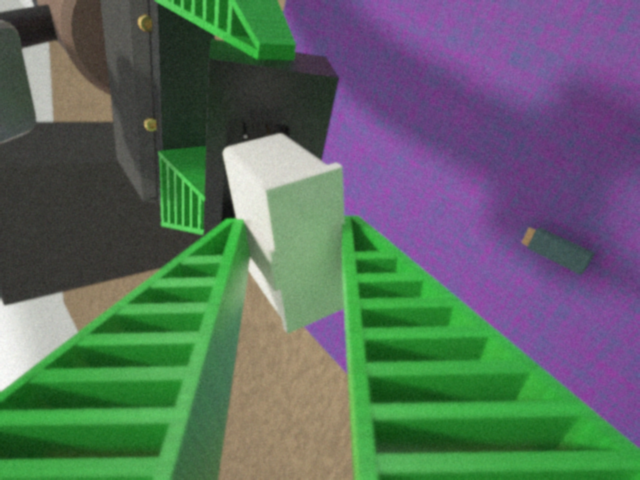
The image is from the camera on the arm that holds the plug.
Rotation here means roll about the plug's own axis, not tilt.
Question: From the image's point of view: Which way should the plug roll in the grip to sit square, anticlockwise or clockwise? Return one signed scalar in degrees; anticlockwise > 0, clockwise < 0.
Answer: -2

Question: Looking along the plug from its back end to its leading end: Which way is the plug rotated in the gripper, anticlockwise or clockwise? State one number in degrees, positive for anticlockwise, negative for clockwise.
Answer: 2

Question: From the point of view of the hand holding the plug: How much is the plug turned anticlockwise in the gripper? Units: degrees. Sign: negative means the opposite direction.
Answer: 2

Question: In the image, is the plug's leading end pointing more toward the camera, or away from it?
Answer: Away
